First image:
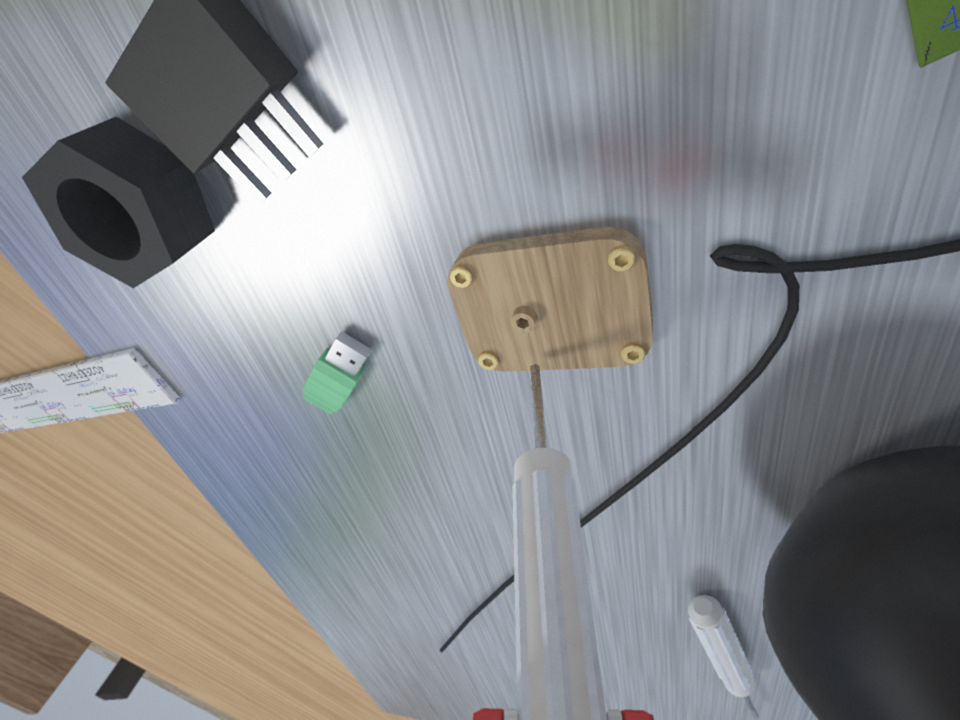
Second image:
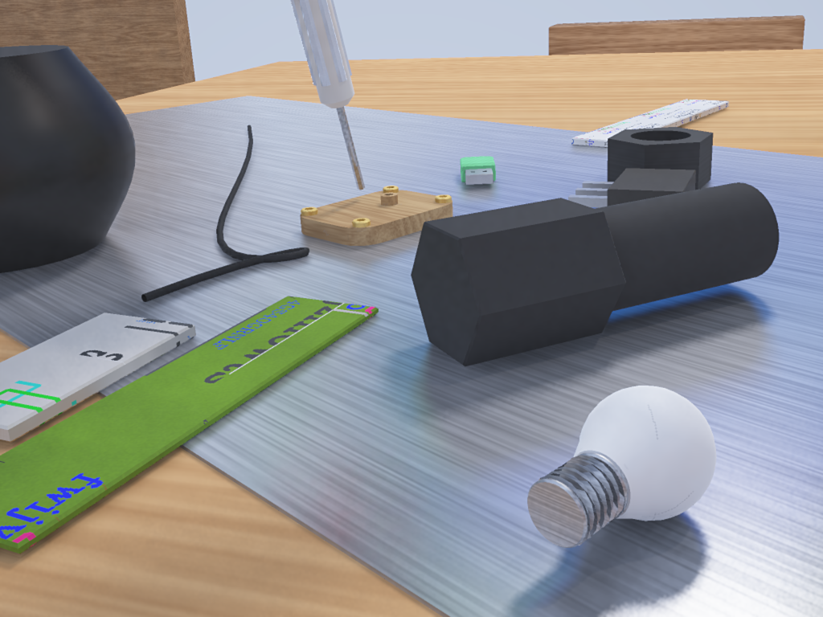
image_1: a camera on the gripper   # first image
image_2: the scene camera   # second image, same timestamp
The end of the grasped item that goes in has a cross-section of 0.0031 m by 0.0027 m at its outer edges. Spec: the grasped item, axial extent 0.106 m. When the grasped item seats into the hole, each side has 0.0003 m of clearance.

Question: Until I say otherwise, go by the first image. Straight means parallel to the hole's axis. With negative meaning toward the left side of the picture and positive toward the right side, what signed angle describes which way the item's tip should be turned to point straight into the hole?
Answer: +12°
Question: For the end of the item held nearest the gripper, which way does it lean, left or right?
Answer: right
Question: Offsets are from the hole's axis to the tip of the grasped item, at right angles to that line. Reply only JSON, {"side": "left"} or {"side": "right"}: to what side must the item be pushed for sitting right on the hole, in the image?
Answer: {"side": "left"}
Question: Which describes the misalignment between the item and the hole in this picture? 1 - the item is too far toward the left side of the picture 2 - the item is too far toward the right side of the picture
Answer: 2
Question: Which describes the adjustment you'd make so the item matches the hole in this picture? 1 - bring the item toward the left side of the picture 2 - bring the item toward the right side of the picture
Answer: 1
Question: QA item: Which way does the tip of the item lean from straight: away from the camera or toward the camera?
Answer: The tip leans 5° away from the camera.
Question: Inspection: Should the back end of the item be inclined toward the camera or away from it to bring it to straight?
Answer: The back end should be inclined 5° away from the camera.
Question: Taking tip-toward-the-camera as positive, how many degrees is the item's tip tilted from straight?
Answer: -5 degrees
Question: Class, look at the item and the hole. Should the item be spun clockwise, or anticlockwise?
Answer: anticlockwise
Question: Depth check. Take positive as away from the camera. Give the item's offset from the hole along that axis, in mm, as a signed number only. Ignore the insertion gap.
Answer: +14.0
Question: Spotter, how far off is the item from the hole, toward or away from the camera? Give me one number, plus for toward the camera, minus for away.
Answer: -14.0 mm
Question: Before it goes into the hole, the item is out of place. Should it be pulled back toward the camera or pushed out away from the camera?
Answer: Pulled back
